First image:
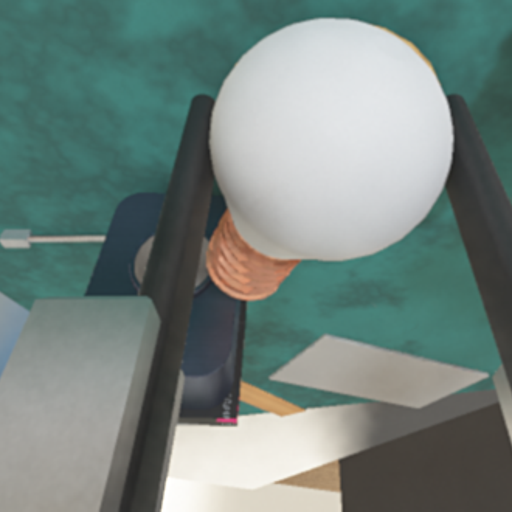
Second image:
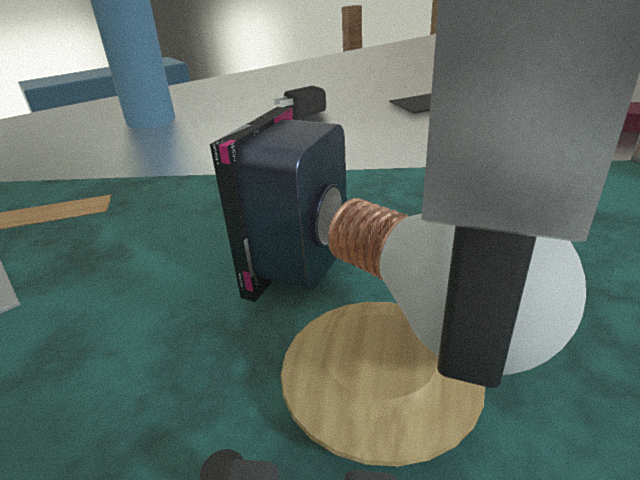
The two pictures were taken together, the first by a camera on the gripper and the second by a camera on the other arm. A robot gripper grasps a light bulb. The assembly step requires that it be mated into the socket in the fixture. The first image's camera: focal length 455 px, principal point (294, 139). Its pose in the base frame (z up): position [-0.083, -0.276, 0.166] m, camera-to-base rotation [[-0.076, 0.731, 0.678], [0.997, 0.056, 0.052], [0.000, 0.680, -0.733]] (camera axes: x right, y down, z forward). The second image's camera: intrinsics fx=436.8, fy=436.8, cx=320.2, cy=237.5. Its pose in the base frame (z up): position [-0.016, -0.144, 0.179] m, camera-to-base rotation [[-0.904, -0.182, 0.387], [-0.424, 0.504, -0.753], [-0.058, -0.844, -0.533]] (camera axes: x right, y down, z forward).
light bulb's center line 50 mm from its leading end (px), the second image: (462, 275)
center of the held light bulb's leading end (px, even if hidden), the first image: (244, 262)
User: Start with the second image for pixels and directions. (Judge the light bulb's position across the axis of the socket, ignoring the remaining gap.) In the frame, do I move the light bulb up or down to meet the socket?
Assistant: up
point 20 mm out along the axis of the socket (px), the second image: (370, 223)
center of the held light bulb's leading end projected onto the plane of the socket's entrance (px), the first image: (244, 294)
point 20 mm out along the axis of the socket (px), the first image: (168, 226)
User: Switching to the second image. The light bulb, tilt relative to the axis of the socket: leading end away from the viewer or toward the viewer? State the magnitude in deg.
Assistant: away, 17°
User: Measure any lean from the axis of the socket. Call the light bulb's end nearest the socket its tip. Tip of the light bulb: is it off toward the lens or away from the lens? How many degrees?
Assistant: Away from the lens, 17°
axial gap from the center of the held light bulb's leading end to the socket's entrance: 2.00 cm
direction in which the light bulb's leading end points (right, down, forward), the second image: [-0.71, -0.33, 0.62]
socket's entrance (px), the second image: (330, 216)
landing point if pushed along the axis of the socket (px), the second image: (303, 219)
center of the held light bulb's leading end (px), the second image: (348, 227)
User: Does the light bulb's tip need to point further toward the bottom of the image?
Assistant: Yes
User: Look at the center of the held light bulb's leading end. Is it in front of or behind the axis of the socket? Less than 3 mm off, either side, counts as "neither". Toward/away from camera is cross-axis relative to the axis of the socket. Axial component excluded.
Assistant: in front
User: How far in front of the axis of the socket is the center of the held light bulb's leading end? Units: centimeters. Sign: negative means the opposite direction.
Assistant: 2.85
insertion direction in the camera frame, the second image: [-0.90, -0.18, 0.39]
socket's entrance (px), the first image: (174, 259)
